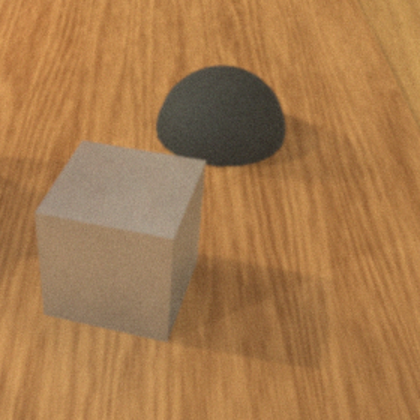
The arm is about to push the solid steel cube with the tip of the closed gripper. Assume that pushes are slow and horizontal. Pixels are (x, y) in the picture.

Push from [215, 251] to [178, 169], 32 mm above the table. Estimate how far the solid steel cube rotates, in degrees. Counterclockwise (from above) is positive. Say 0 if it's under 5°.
21
